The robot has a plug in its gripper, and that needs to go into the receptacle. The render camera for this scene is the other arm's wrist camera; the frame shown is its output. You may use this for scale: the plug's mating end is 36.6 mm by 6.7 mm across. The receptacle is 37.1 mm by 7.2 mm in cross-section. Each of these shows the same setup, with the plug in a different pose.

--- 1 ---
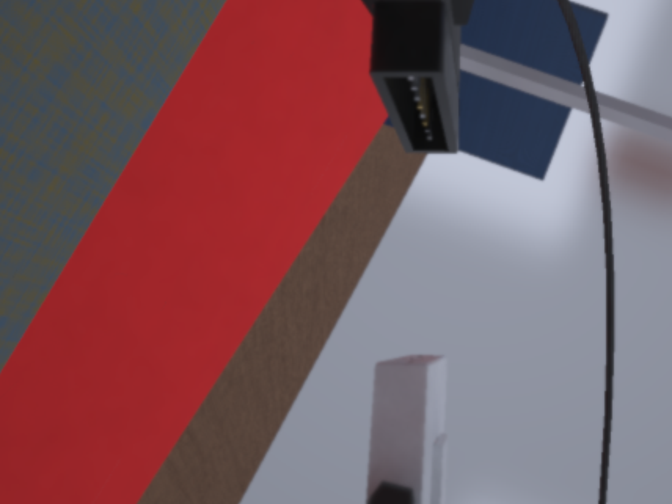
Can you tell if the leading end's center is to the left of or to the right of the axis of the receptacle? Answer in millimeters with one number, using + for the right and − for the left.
0.8

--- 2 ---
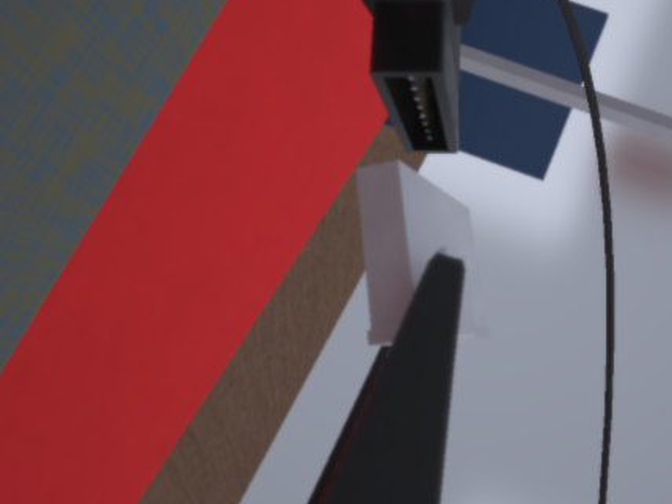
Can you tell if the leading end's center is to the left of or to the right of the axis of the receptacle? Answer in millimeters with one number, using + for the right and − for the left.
0.4
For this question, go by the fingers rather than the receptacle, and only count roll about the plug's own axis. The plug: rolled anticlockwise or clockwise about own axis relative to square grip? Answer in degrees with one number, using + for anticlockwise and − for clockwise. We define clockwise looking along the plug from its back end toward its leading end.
26
